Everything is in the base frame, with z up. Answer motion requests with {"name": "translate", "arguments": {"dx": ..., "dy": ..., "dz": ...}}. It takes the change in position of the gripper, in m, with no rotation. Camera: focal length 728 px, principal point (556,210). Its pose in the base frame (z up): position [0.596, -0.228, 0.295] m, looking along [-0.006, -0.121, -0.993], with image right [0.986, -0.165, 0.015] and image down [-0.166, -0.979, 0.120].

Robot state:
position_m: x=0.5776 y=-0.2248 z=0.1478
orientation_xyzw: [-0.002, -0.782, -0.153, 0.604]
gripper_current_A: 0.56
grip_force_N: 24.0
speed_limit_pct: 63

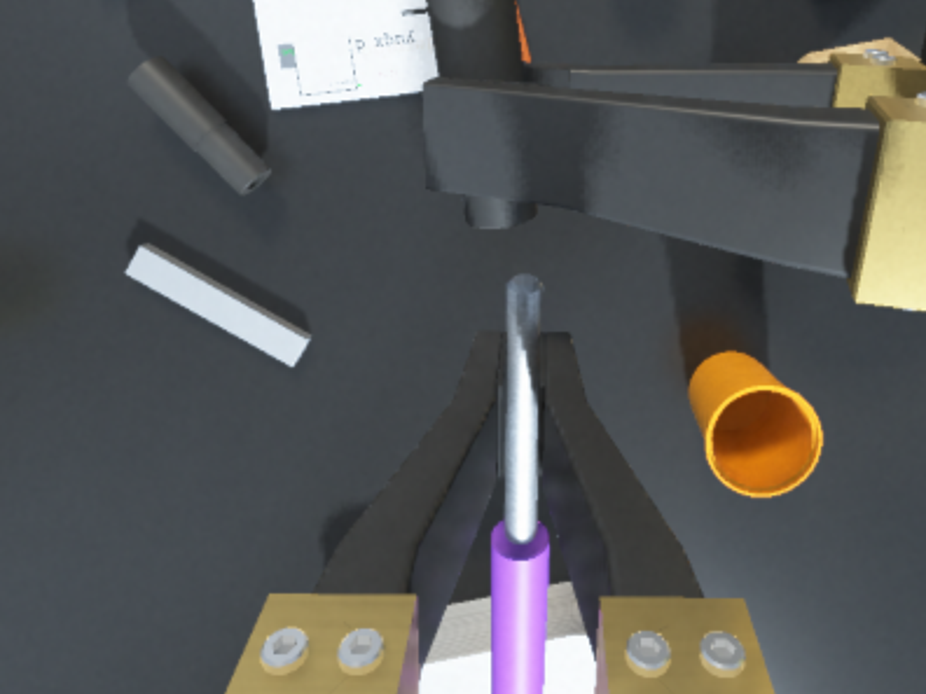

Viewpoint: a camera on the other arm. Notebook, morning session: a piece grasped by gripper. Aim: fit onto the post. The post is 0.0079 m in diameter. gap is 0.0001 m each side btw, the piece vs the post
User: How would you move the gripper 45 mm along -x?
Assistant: {"name": "translate", "arguments": {"dx": -0.0450, "dy": 0.0000, "dz": 0.0000}}
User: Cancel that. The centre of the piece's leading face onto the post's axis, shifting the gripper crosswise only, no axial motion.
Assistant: {"name": "translate", "arguments": {"dx": 0.0048, "dy": -0.0012, "dz": 0.0012}}
